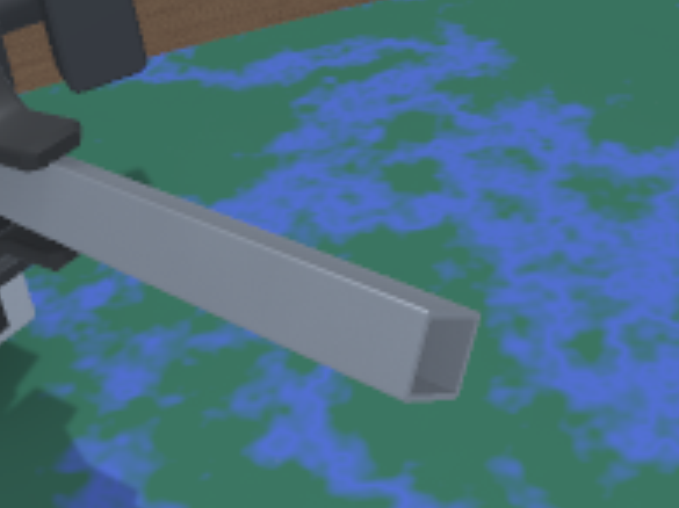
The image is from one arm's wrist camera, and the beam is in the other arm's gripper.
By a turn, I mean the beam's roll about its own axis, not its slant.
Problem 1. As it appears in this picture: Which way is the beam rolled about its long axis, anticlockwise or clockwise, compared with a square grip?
Clockwise
